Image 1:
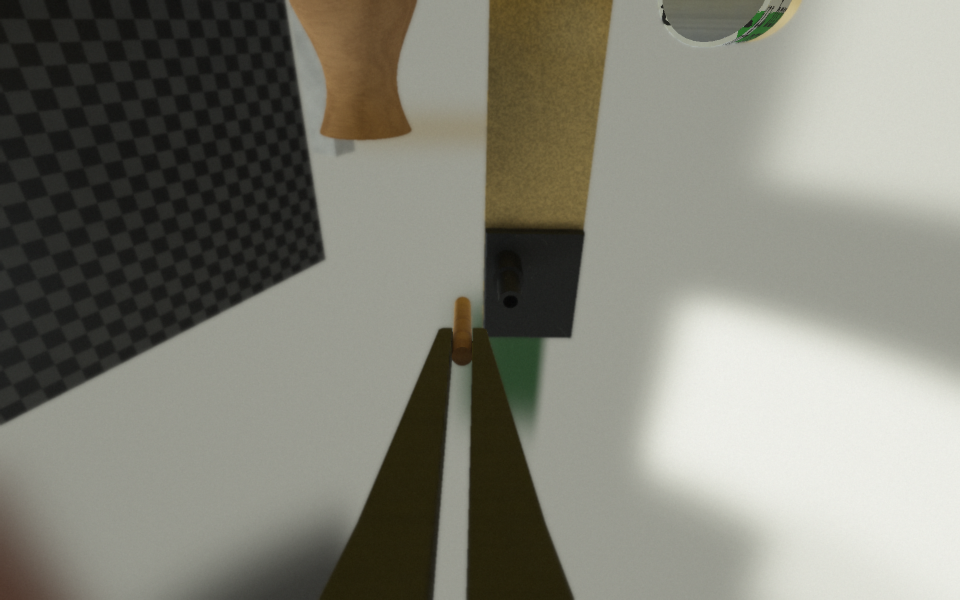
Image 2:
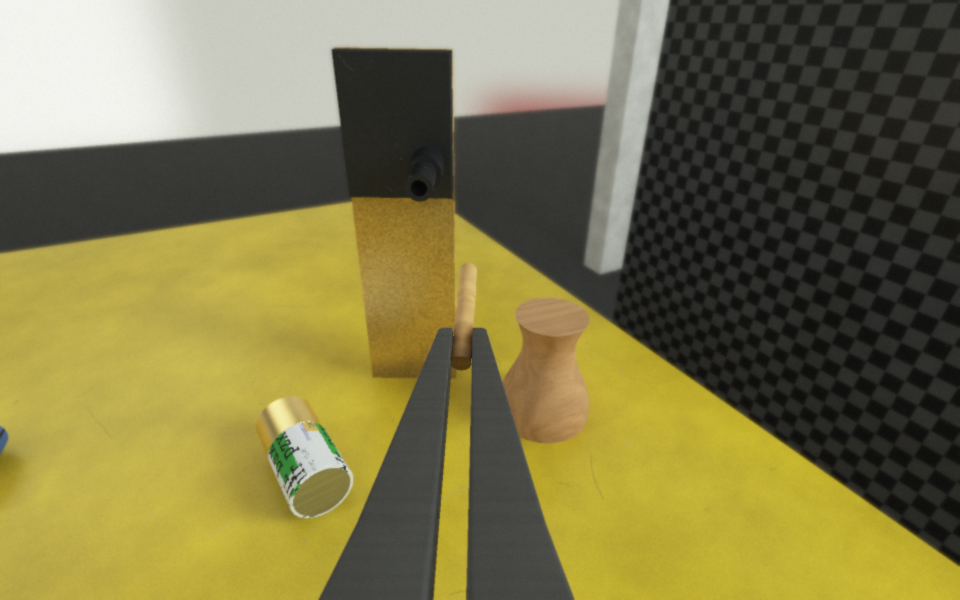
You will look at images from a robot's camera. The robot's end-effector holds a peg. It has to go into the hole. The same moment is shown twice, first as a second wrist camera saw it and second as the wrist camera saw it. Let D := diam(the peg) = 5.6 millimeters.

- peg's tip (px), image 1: (462, 304)
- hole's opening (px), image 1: (510, 301)
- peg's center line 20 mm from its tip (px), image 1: (462, 326)
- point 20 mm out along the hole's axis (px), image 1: (513, 327)
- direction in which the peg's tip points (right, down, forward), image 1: [-0.03, -0.33, 0.94]
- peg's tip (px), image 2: (468, 269)
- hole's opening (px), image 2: (418, 188)
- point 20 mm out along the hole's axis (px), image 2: (412, 206)
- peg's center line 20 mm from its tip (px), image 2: (465, 309)
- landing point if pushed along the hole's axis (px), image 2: (470, 232)
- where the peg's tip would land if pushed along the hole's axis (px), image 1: (465, 263)
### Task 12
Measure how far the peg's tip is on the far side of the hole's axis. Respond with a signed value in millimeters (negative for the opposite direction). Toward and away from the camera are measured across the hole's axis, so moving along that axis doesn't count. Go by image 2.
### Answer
+13.5
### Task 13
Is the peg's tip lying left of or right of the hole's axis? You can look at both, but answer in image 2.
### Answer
right
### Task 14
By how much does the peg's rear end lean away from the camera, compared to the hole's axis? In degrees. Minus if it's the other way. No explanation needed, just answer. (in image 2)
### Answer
+11
